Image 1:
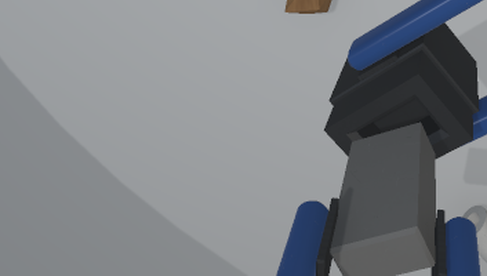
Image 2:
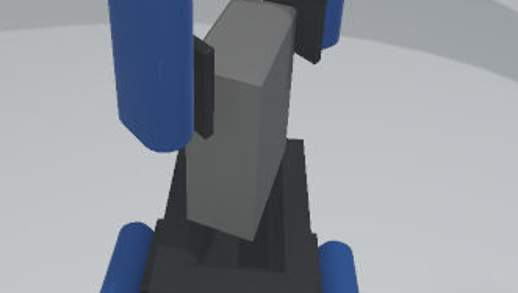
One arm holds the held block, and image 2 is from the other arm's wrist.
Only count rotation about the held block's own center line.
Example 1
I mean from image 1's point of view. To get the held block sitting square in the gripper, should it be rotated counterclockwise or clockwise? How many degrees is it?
Clockwise, 26.6 degrees
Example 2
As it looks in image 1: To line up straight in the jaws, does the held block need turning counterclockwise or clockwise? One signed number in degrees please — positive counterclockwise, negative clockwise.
-26.6
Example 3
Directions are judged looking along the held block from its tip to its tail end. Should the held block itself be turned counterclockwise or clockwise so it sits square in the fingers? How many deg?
Counterclockwise, 26.6 degrees
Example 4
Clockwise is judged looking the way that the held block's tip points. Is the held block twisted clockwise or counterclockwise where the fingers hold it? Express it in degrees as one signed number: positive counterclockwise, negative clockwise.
26.6
